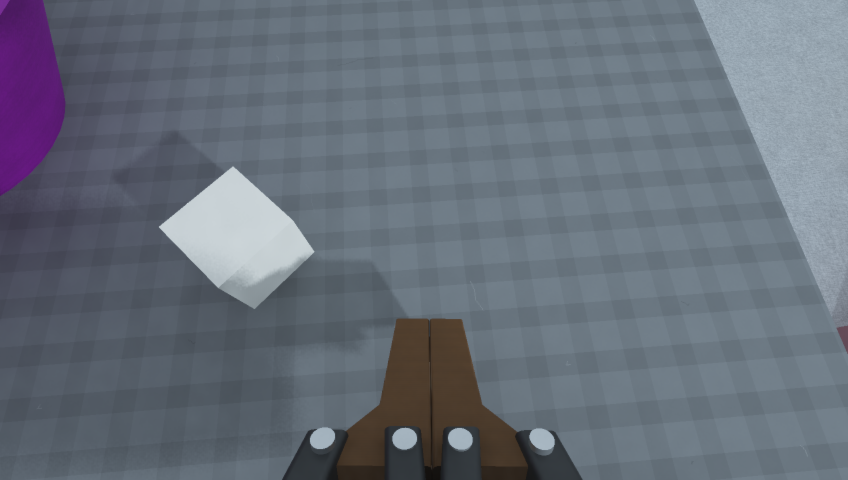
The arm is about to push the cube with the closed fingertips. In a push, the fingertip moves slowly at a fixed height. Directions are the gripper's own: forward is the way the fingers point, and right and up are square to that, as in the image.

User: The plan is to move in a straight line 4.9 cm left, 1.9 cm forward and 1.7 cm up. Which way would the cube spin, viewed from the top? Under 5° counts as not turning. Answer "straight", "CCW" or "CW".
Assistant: straight

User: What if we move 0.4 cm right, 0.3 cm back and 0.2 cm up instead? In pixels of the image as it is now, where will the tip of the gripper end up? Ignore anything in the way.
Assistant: [443, 339]

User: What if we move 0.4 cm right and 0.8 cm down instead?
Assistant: [442, 360]

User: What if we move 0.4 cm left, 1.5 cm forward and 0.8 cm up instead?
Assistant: [415, 282]
